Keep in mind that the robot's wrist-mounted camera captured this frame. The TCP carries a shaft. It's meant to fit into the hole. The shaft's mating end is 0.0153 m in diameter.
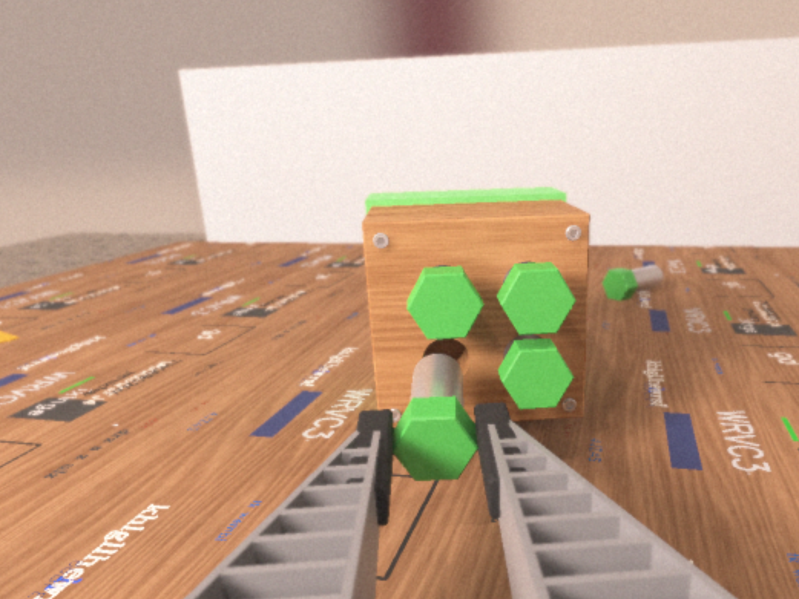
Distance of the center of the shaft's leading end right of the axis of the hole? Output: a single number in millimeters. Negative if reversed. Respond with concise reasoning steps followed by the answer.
Leading end at [438, 376], hole at [446, 360]
Gap along the axis ≈ 14.8 mm
Pushed straight in, it lands at [436, 360]
Its miss has a component of 9.3 px left
Scale that way ≈ 3.04 px/mm
Offset = 9.3 / 3.04 = 3.1 mm
=> -3.1
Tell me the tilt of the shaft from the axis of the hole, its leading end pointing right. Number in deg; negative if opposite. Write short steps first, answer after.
Leading end at [438, 376]
30 mm back along its center line: [435, 428]
If it were straight, that would be at [441, 416]
The difference has a component of 6.8 px left
At about 3.78 px/mm, that's 6.8 / 3.78 = 1.8 mm
Its tail end leans asin(1.8 / 30) = 3° that way, so its leading end points right
=> 3
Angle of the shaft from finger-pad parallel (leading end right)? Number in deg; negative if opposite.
3
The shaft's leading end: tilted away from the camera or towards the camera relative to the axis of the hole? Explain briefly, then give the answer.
Leading end at [438, 376]
30 mm back along its center line: [435, 428]
If it were straight, that would be at [441, 416]
The difference has a component of 11.6 px away from the camera
At about 3.42 px/mm, that's 11.6 / 3.42 = 3.4 mm
Its tail end leans asin(3.4 / 30) = 7° that way, so its leading end points towards the camera
=> Towards
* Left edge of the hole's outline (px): [422, 363]
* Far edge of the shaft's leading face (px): [440, 397]
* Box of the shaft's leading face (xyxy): [413, 353, 462, 397]
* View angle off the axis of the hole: 20°
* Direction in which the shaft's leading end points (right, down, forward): [-0.03, -0.45, 0.89]
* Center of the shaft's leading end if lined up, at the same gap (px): [448, 376]
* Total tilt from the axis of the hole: 7°
